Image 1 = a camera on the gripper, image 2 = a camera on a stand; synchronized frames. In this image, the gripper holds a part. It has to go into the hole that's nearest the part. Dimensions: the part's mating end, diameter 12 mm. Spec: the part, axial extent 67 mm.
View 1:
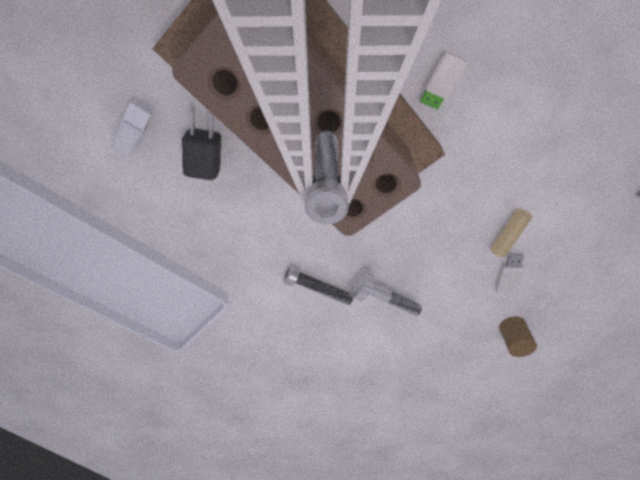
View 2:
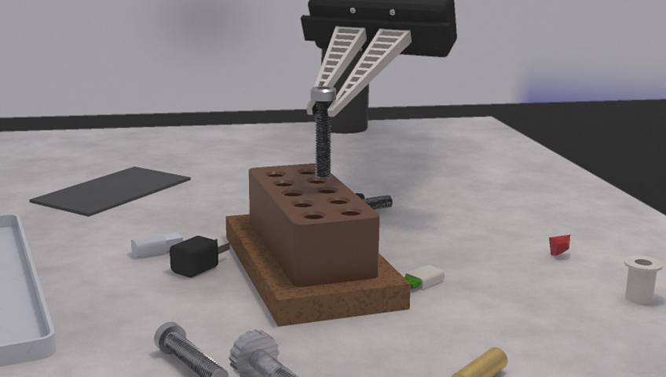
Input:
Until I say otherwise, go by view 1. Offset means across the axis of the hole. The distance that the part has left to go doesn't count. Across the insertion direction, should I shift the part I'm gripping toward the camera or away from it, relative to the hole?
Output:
I should shift it toward the camera.
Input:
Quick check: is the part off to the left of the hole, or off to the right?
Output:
It's off to the left.
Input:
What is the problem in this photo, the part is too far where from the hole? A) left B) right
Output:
A
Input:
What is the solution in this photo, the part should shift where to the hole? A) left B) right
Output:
B
